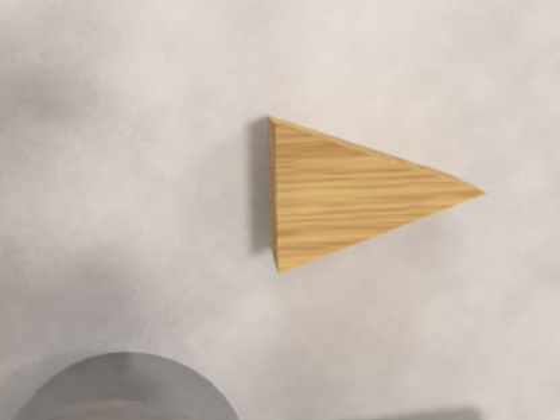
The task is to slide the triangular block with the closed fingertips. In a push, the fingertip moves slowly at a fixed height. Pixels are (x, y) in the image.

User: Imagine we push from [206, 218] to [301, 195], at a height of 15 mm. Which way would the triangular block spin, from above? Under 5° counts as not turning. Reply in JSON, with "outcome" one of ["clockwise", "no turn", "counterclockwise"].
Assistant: {"outcome": "no turn"}
